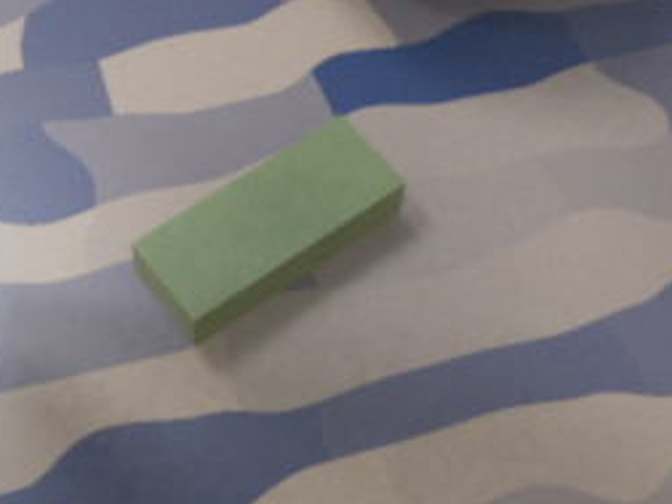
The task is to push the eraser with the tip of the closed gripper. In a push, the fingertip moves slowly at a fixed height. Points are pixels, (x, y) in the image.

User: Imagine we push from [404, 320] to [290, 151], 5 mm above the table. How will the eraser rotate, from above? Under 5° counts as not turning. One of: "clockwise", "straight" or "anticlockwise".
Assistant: anticlockwise

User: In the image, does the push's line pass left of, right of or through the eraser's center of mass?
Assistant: Right of it

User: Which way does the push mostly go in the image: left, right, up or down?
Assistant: up
